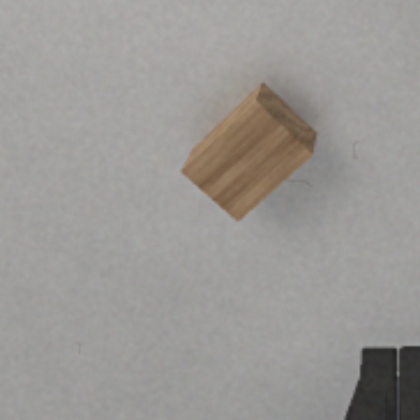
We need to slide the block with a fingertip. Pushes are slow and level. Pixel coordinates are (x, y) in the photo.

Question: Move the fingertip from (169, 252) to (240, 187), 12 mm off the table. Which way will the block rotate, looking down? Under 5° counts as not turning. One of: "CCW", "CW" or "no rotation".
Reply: CCW
